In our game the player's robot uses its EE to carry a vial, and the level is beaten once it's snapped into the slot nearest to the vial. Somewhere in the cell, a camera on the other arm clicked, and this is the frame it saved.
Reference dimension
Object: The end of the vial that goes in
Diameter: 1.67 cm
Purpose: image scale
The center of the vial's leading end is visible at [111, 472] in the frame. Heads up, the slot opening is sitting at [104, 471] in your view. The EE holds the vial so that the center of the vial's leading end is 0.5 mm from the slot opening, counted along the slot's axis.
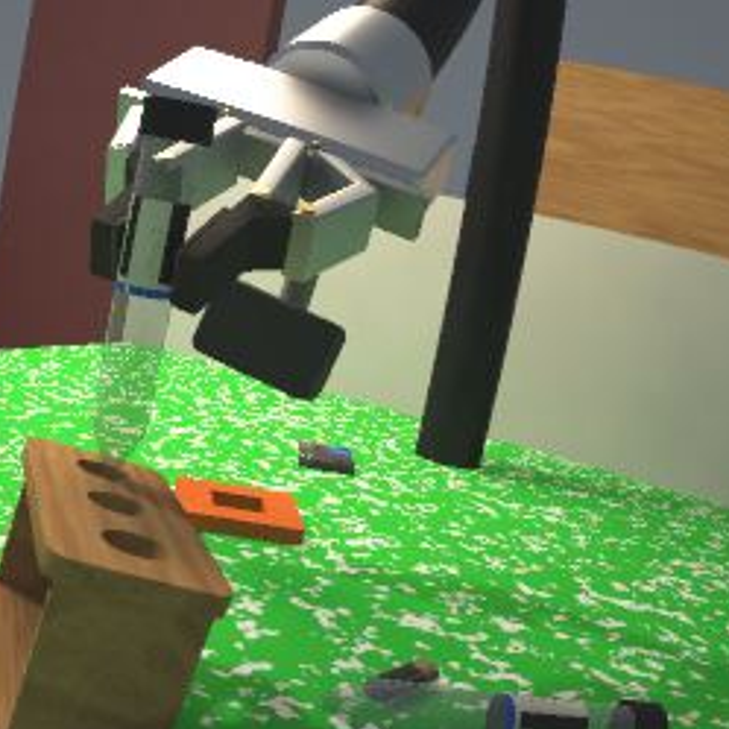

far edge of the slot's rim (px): [106, 464]
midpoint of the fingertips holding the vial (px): [143, 266]
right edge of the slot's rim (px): [132, 480]
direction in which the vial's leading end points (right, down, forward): [-0.19, 0.93, 0.31]
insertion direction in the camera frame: [-0.32, 0.92, 0.22]
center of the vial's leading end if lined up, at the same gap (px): [104, 469]
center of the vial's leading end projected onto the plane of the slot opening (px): [110, 473]
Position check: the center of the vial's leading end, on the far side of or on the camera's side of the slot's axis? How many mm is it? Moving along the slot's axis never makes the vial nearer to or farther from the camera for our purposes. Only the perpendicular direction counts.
Unclear from this view: probably between 9 mm to the camera's side and 7 mm to the far side. A closer look or another angle would help.
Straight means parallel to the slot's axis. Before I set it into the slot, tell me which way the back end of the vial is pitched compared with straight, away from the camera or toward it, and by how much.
Toward the camera by 4.7°
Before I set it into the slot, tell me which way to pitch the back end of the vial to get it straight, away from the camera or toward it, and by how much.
Away from the camera by 4.7°
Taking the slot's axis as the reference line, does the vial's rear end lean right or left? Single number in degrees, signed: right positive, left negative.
-7.5
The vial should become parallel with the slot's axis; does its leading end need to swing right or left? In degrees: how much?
left, 7.5 degrees
